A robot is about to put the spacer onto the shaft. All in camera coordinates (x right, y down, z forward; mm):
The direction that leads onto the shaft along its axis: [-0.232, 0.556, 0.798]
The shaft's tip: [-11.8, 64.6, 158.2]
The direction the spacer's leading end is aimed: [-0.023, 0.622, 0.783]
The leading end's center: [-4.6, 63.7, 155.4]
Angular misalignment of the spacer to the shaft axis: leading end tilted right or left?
right
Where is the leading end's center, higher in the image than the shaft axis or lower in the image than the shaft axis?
lower
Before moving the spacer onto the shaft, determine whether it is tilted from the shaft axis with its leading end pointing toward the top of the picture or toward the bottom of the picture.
down
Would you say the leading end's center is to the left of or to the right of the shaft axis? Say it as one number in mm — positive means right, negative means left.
6.3
